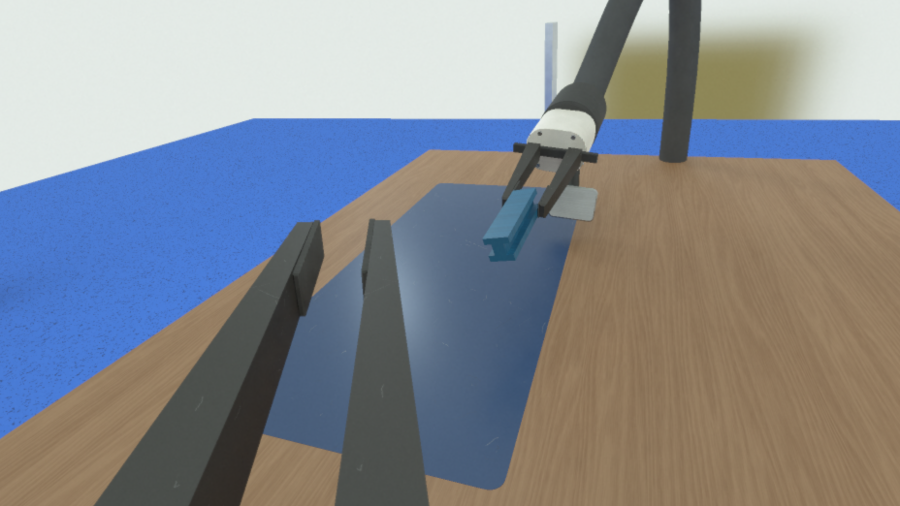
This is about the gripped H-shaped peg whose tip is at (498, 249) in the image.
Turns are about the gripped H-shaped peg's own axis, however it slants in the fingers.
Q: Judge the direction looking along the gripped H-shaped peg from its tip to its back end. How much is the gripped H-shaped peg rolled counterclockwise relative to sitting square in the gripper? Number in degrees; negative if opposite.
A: 18
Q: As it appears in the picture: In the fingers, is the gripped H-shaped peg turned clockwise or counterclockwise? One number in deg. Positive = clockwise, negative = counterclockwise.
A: -18
